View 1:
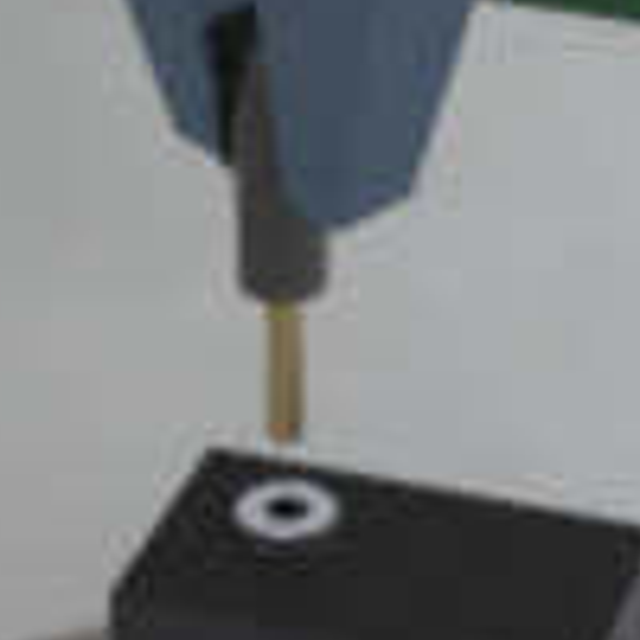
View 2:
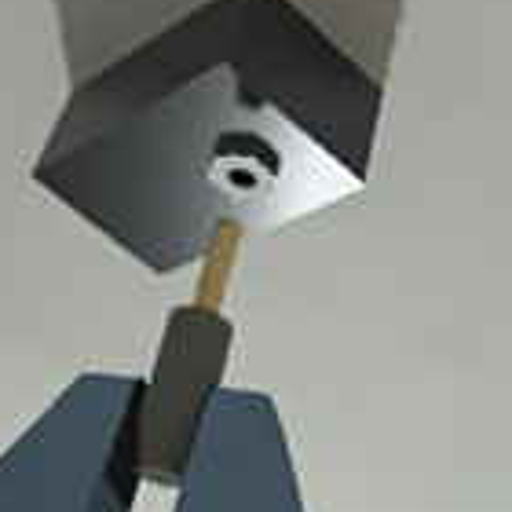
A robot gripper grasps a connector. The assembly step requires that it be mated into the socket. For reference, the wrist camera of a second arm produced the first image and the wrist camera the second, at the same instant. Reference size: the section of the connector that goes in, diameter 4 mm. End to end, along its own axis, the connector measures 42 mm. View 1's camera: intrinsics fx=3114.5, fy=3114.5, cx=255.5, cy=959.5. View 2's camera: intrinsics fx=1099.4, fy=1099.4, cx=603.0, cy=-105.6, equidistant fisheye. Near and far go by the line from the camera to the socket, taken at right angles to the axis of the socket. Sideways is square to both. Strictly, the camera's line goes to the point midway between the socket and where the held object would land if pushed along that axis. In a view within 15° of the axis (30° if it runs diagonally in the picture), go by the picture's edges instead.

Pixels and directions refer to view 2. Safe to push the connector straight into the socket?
Yes. It's lined up and straight, so push it straight in.
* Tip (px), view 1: [285, 437]
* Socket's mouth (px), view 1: [286, 509]
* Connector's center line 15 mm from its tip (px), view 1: [283, 307]
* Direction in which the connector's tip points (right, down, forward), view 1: [0.02, 0.75, 0.66]
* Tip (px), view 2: [230, 223]
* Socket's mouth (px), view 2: [242, 178]
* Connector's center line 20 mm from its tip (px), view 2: [197, 336]
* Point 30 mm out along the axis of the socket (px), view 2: [194, 344]
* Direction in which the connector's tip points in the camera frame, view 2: [0.00, -0.56, 0.83]
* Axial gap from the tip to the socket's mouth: 8.6 mm
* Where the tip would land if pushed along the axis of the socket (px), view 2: [243, 179]
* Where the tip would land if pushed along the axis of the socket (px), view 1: [286, 508]
